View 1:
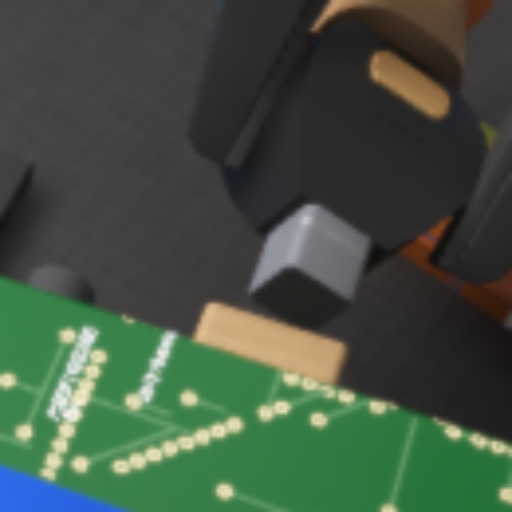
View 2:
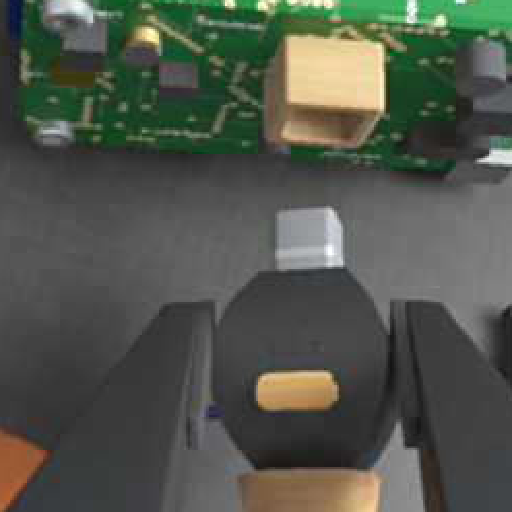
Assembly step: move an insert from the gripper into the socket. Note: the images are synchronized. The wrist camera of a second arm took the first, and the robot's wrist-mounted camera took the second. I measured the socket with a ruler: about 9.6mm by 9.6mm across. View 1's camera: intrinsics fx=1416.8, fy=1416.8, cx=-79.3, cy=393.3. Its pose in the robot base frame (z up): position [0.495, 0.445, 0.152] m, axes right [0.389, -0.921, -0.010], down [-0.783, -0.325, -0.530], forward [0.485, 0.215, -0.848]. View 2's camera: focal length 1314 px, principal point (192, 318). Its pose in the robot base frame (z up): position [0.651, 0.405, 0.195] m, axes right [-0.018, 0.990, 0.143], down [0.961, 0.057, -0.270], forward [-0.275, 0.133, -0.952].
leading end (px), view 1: (299, 300)
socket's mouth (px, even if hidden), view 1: (265, 360)
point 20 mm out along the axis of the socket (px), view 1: (317, 211)
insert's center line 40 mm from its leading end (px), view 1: (388, 43)
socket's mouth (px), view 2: (322, 126)
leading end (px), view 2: (307, 219)
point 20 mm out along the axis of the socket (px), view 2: (324, 267)
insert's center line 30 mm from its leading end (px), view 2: (308, 437)
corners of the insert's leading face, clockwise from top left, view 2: (271, 211), (331, 206), (341, 227), (283, 231)
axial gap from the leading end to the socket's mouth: 11.8 mm
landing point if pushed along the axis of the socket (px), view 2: (306, 138)
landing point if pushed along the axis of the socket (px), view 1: (268, 389)
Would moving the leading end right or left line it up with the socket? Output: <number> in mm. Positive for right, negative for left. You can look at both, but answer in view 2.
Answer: 2.2
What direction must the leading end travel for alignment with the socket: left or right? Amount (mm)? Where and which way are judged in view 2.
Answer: right, 2.2 mm
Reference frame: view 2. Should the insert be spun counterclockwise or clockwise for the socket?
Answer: Clockwise
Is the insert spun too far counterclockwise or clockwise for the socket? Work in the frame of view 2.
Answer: Counterclockwise
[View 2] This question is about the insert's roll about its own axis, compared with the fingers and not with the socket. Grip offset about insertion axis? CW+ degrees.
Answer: -11°
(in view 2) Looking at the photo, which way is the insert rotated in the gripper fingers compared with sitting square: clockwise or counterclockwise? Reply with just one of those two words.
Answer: counterclockwise
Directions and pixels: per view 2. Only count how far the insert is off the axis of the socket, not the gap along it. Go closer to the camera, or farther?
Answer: Closer.
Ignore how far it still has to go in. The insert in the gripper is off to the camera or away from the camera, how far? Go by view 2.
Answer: Away from the camera, 4.1 mm.
